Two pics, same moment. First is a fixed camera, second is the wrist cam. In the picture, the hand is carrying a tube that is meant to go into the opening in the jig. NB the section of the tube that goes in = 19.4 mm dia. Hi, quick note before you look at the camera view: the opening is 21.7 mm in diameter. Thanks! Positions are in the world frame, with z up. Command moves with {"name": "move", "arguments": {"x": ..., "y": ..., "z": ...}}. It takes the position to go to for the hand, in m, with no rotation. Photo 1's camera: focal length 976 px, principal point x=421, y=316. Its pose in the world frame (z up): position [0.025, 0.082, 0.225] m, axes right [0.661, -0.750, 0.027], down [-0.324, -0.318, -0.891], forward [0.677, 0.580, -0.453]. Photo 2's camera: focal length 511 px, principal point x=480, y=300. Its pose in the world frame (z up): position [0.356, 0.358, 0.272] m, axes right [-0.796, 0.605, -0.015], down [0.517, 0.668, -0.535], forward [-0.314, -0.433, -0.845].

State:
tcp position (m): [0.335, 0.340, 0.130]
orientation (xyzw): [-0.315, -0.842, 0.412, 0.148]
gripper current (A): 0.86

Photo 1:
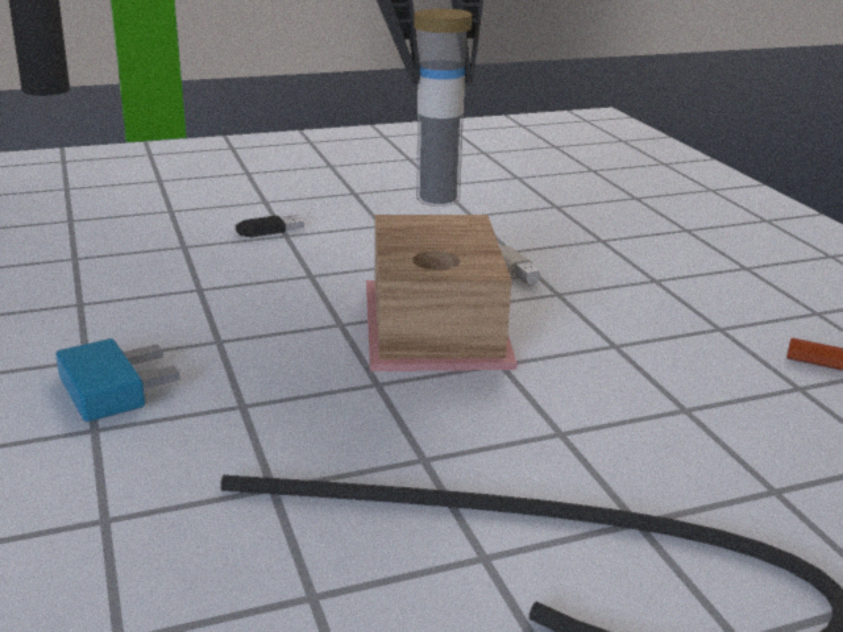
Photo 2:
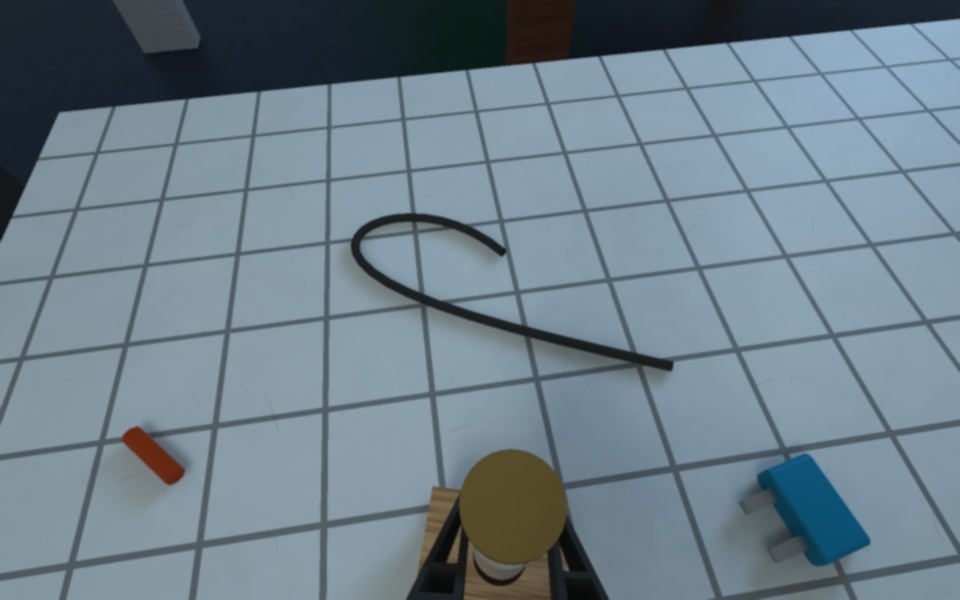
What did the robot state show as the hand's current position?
[0.335, 0.340, 0.130]
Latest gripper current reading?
0.86 A
